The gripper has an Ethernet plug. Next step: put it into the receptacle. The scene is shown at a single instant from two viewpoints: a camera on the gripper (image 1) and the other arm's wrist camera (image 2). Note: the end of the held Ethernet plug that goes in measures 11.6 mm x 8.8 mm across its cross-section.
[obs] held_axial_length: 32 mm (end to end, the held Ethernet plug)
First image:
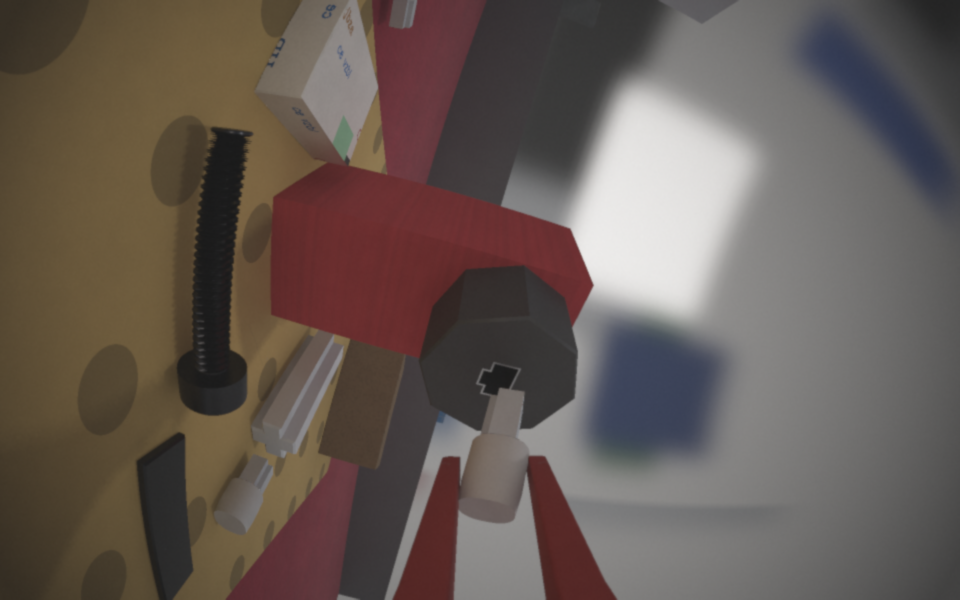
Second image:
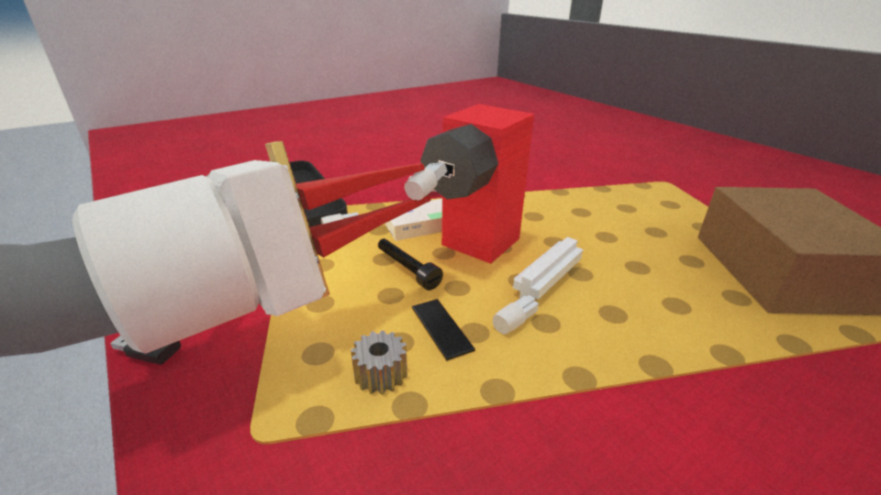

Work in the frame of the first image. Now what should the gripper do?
Swing the Ethernet plug's rear end 10.3 degrees right and 4.1 degrees toward the camera, pivoting on its leading end. Roll it 16.5 degrees clockwise, as seen from its rear end. Move the Ethernet plug 3.0 mm left. Then slide it straight in.
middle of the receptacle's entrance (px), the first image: (500, 381)
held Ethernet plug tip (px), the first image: (511, 403)
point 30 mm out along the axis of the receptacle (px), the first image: (498, 469)
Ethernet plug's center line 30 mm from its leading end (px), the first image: (488, 502)
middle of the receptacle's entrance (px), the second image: (446, 168)
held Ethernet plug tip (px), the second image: (438, 167)
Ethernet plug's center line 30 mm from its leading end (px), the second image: (415, 189)
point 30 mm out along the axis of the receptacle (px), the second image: (419, 182)
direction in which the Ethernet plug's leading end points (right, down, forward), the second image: [0.47, -0.58, 0.67]
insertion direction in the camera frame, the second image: [0.58, -0.42, 0.70]
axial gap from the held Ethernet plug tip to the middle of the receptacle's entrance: 8.1 mm
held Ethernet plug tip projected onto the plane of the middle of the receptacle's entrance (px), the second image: (445, 163)
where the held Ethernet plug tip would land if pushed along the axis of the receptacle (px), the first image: (510, 382)

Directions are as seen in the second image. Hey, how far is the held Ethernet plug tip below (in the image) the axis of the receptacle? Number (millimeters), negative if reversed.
-2.8

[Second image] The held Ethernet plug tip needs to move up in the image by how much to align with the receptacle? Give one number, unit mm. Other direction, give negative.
-2.8
